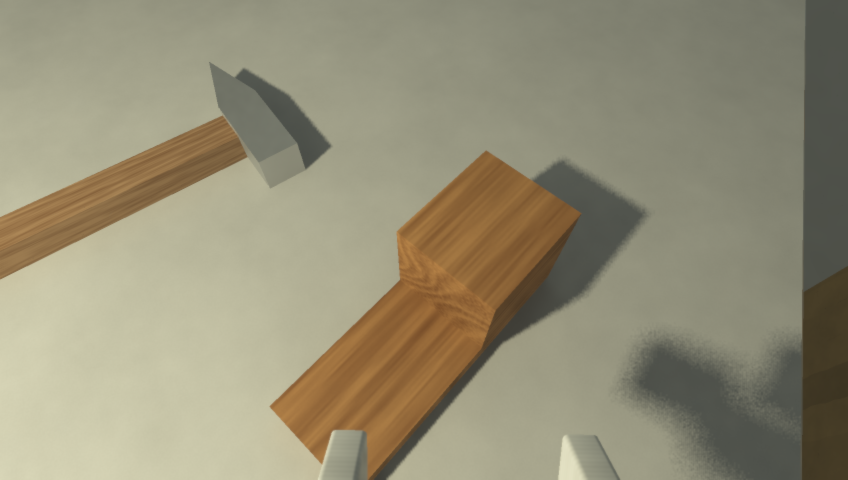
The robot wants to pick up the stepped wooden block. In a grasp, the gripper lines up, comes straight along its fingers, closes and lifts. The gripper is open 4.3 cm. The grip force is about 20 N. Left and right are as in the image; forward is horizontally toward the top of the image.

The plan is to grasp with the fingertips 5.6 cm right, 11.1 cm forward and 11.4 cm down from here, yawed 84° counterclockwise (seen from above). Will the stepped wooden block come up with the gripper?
No
